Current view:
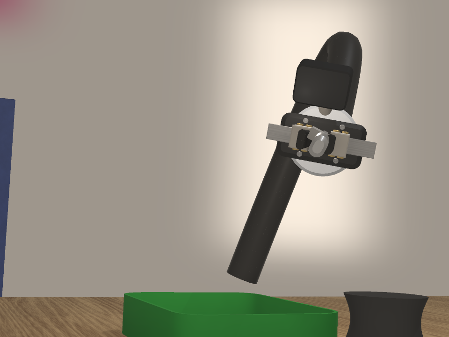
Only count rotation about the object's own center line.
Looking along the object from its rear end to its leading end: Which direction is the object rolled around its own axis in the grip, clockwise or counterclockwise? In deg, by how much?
counterclockwise, 18°
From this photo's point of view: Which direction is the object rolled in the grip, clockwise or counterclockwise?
clockwise
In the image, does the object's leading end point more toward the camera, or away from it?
toward
